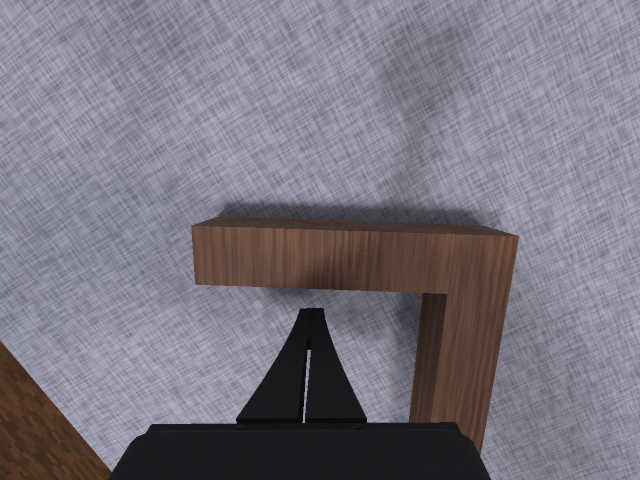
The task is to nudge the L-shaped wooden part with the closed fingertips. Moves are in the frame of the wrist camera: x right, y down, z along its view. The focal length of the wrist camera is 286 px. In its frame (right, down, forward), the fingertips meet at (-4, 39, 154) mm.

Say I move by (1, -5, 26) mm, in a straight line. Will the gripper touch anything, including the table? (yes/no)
yes

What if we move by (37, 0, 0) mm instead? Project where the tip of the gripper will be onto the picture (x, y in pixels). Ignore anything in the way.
(381, 311)
